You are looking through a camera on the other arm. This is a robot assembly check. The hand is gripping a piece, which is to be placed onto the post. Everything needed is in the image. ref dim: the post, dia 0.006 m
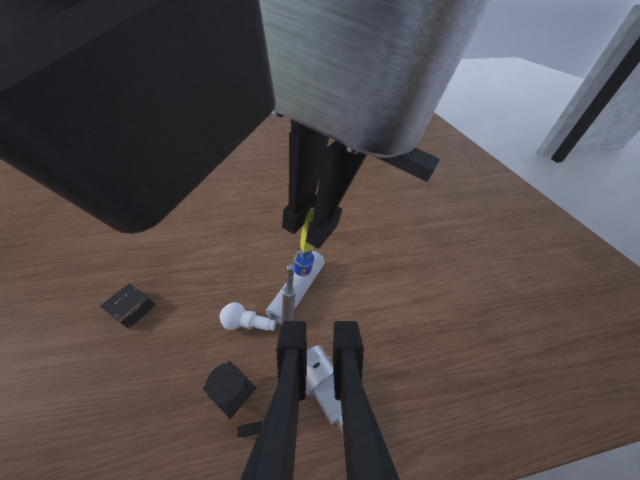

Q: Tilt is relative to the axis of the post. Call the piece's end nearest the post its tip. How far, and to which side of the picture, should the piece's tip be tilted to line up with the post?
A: 3° to the right
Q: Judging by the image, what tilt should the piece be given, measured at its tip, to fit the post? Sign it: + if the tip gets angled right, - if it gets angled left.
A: 3°
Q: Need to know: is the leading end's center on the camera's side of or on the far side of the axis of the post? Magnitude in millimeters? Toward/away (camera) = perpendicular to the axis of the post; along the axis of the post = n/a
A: camera's side, 3 mm
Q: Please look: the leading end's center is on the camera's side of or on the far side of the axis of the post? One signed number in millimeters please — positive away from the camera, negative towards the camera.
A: -3
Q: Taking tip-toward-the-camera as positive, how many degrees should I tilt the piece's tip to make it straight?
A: 8 degrees
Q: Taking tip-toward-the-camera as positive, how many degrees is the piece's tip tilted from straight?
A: -8 degrees
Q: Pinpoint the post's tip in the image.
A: (290, 266)
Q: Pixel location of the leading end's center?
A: (302, 268)
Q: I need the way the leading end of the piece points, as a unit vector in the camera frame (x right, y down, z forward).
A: [-0.16, 0.61, 0.78]
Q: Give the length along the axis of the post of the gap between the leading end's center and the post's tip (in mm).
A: 3 mm
